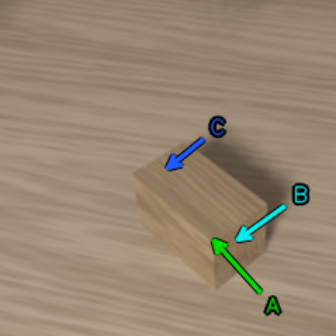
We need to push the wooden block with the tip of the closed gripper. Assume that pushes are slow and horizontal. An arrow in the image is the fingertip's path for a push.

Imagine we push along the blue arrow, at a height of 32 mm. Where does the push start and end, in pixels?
From (202, 140) to (168, 167)

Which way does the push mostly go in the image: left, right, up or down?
left

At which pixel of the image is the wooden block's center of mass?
(199, 214)

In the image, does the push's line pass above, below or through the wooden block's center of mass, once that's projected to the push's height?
Above it

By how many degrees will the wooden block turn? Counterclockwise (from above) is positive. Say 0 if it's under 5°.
16
